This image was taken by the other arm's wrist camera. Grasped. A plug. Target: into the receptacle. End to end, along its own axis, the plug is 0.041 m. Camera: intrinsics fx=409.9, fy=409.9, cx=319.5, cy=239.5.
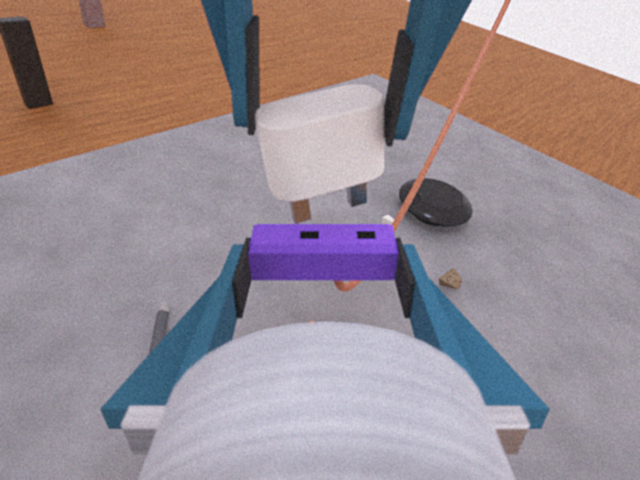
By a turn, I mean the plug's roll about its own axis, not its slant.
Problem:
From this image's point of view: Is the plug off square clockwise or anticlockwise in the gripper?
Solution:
anticlockwise
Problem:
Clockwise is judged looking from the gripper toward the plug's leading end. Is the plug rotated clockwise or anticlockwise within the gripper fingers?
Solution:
anticlockwise
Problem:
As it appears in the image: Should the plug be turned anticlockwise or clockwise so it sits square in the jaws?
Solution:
clockwise
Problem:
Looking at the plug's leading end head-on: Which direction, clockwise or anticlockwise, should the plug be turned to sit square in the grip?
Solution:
anticlockwise
